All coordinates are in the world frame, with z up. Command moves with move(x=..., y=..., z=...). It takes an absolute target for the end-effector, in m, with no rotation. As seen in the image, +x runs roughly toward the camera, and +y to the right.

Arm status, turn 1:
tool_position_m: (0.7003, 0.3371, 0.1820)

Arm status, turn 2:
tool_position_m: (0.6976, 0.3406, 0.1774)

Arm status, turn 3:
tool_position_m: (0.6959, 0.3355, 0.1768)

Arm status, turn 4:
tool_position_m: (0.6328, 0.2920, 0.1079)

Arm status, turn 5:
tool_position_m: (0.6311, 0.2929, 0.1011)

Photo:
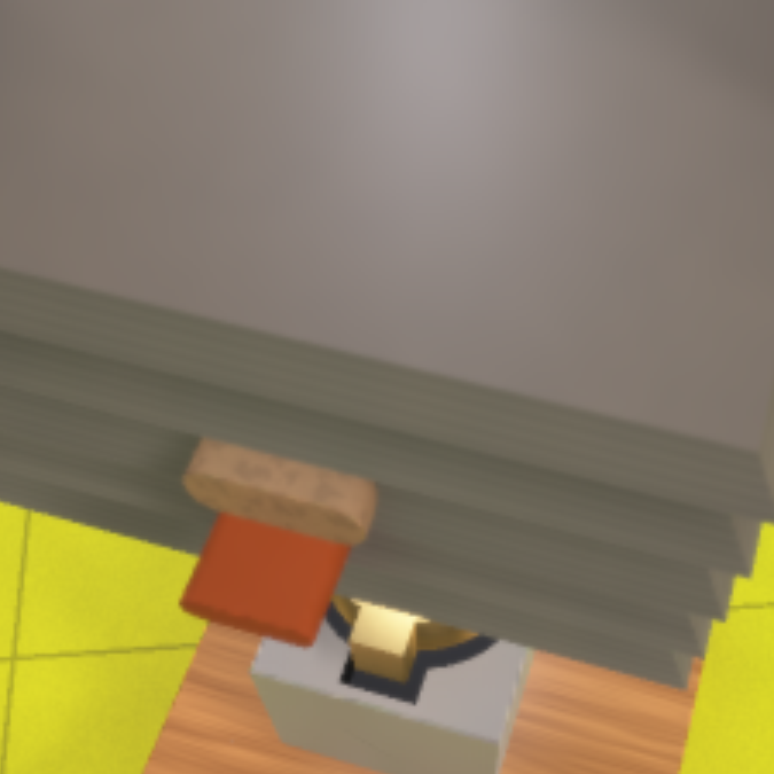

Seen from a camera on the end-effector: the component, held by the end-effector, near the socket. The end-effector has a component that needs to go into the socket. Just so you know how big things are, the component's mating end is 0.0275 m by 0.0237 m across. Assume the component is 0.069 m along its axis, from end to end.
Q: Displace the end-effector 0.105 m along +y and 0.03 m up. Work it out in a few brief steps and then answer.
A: Now at (0.6311, 0.2929, 0.1011)
Move by (0.0000, 0.1050, 0.0300)
x: 0.6311 + 0.0000 = 0.6311
y: 0.2929 + 0.1050 = 0.3979
z: 0.1011 + 0.0300 = 0.1311
Final answer: move(x=0.6311, y=0.3979, z=0.1311)

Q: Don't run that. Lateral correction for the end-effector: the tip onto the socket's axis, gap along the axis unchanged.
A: move(x=0.6312, y=0.2929, z=0.1011)
